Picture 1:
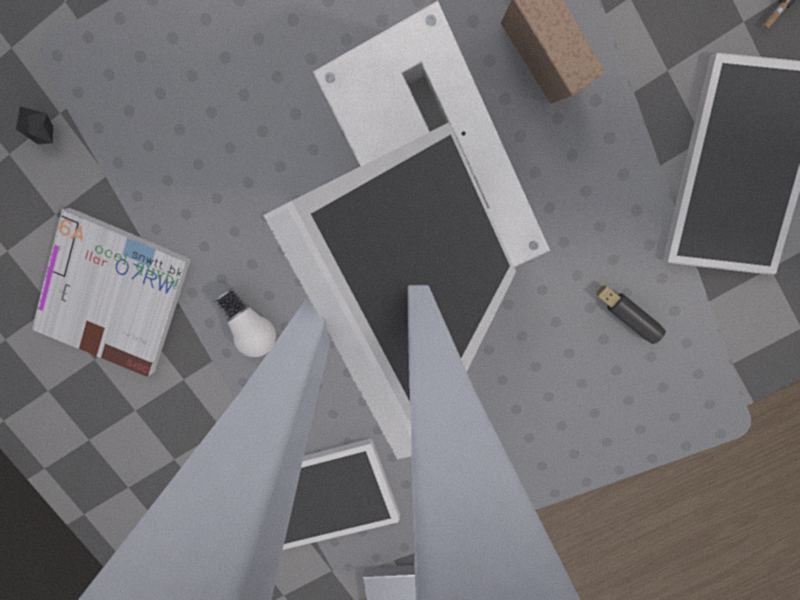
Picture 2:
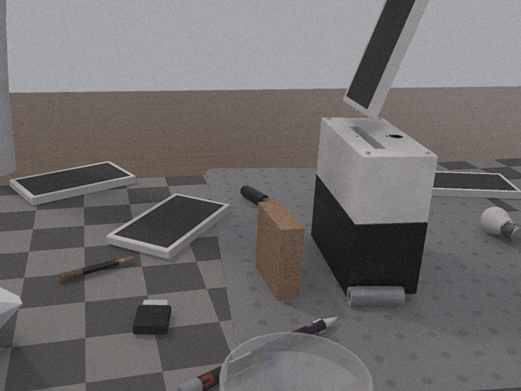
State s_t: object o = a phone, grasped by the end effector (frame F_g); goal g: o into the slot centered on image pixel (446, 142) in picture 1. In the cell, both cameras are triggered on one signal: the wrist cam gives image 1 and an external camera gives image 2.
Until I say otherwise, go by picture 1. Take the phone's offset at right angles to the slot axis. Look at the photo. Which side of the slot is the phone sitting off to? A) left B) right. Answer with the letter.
B
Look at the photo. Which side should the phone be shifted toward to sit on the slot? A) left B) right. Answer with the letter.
A
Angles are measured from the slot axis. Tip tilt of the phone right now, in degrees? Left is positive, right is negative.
-16°
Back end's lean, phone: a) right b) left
b
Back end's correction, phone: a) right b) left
a
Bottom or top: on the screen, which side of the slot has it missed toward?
bottom
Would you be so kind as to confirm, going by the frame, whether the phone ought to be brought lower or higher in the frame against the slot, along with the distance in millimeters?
Higher, 23.6 mm
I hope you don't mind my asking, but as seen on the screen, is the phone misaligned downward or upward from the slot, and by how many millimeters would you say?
Downward, 23.6 mm
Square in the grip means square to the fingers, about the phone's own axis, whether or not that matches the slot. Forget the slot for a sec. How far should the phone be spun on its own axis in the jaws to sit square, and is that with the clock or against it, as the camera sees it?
28 degrees with the clock
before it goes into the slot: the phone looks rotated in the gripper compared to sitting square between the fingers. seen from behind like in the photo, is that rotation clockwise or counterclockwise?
counterclockwise
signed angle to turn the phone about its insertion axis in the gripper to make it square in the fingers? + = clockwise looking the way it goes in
+28°
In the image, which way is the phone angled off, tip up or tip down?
Tip up
